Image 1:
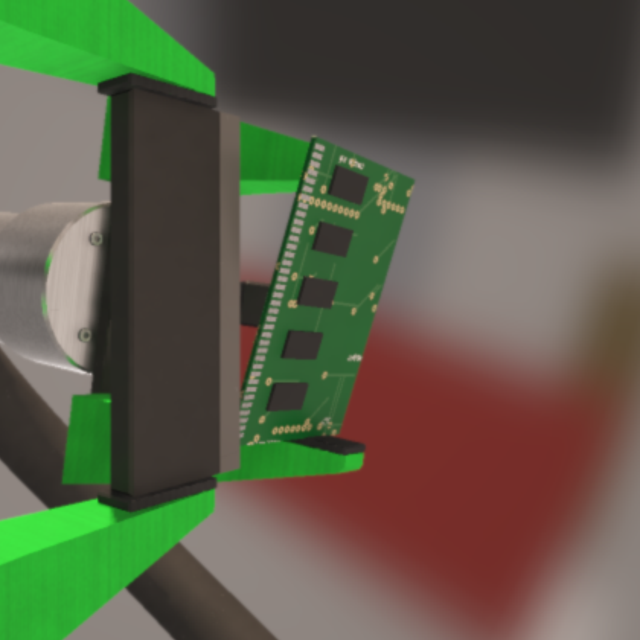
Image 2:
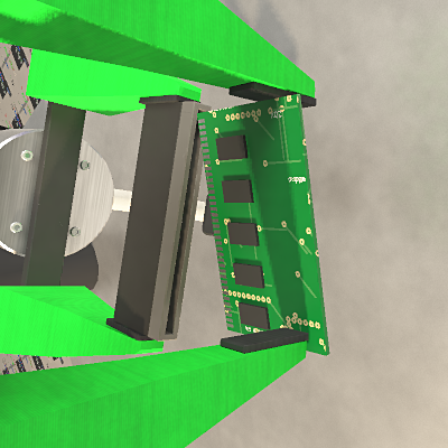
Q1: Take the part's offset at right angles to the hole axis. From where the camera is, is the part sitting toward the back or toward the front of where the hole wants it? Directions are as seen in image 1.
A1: front

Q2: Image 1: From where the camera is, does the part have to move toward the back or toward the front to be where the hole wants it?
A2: back

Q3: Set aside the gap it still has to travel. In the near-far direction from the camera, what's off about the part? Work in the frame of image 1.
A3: It's too near the camera.

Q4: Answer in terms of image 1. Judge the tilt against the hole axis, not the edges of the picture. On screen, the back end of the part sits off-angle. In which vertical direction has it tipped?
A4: Down

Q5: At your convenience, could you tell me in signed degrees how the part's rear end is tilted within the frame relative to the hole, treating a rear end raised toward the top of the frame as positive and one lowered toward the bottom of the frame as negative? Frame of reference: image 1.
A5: -5.0°

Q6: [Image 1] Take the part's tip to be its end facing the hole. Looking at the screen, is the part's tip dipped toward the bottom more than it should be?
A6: No
